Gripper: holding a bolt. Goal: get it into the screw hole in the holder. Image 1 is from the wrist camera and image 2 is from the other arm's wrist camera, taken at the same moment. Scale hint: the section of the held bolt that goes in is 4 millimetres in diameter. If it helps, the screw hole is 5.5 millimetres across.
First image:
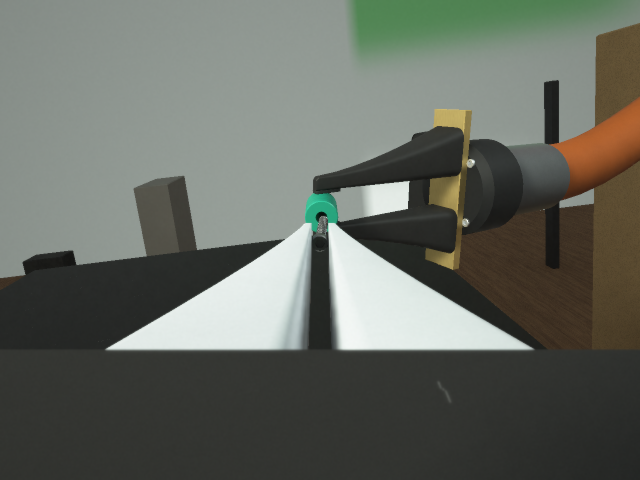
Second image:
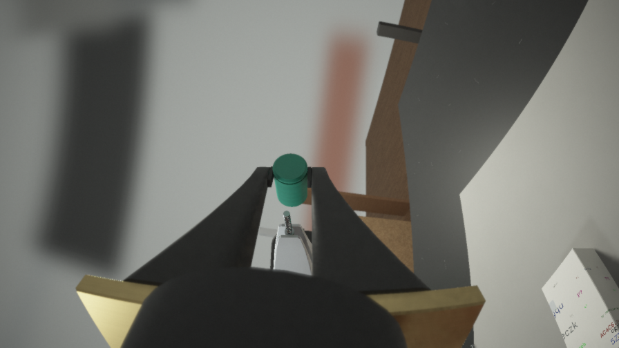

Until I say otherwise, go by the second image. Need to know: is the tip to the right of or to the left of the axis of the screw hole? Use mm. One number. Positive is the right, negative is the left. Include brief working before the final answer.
Tip at (286, 213), screw hole at (292, 193)
Gap along the axis ≈ 21.8 mm
Pushed straight in, it lands at (283, 194)
Its miss has a component of 8.3 px to the left
Scale that way ≈ 1.98 px/mm
Offset = 8.3 / 1.98 = 4.2 mm
Answer: -4.2
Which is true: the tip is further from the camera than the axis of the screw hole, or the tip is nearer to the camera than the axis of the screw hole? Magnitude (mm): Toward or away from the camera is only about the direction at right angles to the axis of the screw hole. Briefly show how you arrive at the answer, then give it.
The second image: tip at (286, 213), screw hole at (292, 193)
The first image: tip at (323, 220), screw hole at (321, 217)
Let g be the gap along the axis, d the offset away from the second image's camera, and s the offset to the right in the second image
s ≈ -4.2 mm
In the second image it looks 11.0 mm out along the axis: 0.49 g - 0.87 d - 0.02 s = 11.0
In the first image it looks 0.8 mm across the axis (right is positive): -0.99 d - 0.14 s = 0.8
Solving: g = 21.9 mm, d = -0.2 mm
Answer: 0.2 mm nearer
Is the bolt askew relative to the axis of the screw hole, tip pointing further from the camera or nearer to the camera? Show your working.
Tip at (286, 213)
30 mm back along its center line: (289, 231)
If it were straight, that would be at (289, 233)
The difference has a component of 2.0 px further from the camera
At about 1.41 px/mm, that's 2.0 / 1.41 = 1.4 mm
Its rear end leans asin(1.4 / 30) = 3° that way, so its tip points nearer to the camera
Answer: Nearer
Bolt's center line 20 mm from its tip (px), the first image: (321, 233)
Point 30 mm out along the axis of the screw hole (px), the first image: (321, 235)
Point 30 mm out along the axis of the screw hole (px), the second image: (294, 218)
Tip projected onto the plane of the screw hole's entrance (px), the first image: (323, 208)
